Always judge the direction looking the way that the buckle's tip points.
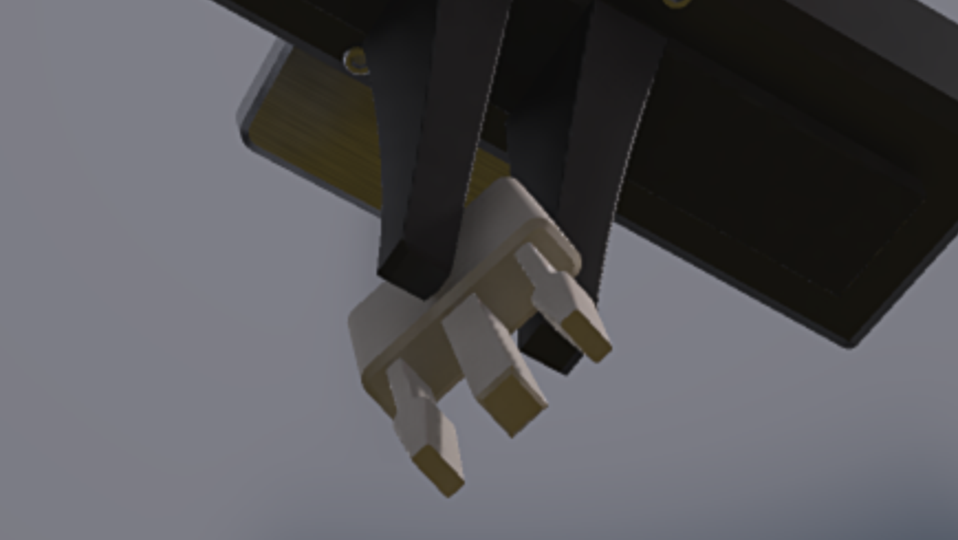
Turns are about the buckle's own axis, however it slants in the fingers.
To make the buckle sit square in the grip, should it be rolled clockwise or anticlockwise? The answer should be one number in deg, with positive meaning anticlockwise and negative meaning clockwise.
-19
